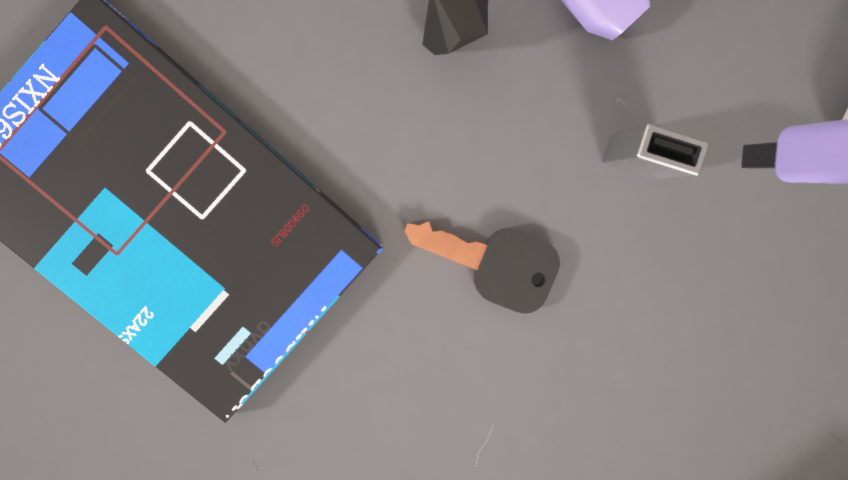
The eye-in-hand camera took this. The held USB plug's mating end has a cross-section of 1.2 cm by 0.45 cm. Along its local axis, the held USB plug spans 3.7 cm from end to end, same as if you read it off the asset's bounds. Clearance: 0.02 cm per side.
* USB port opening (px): (674, 149)
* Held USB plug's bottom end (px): (771, 156)
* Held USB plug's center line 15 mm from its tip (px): (836, 153)
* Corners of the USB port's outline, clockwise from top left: (652, 131), (702, 146), (695, 167), (646, 152)
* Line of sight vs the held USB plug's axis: 37°
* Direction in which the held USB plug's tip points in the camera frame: [-0.04, -0.13, 0.99]
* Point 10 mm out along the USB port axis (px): (700, 144)
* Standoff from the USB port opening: 18.9 mm
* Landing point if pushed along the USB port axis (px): (710, 163)
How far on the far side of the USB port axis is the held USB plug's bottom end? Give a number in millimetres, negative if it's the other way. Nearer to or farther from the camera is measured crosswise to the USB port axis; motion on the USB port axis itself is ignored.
8.4
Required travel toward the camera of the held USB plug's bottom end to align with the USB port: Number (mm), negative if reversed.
8.4
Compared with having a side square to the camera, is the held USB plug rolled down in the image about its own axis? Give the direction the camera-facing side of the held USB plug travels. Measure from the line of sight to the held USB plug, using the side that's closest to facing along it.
No
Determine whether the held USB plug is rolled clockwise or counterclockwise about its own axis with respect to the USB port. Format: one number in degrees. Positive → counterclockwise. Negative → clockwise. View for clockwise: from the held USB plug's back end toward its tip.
16
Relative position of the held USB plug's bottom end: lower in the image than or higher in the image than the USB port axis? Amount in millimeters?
Lower, 4.3 mm
